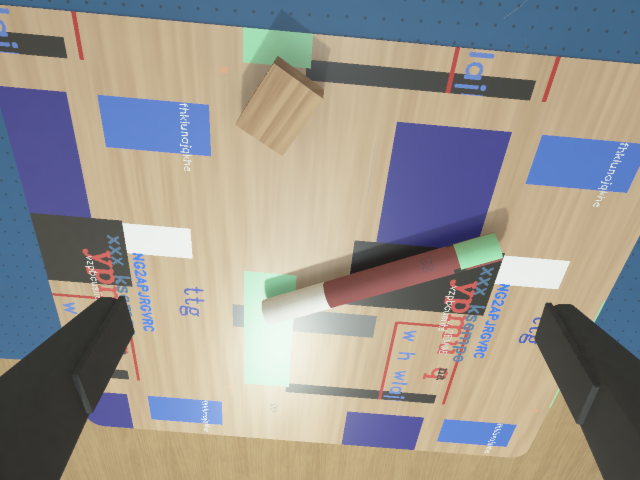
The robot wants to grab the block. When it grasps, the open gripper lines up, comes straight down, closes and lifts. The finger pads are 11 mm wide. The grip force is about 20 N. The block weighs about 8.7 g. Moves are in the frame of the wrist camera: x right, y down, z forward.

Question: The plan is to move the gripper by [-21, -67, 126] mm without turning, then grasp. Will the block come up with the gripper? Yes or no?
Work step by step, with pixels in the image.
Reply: Open fingertips: [189, 138] and [375, 139]
Their height above the table: 9 mm
Way in: clear.
The fingers overlap it by 7 mm from their tips.
They meet a corner or a slope.
That's too steep for friction to hold.
Answer: No

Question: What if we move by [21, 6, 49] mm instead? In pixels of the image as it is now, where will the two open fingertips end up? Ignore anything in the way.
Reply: [252, 309] and [533, 314]

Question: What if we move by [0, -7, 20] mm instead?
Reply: [160, 275] and [503, 280]

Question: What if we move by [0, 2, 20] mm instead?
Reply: [160, 310] and [503, 316]
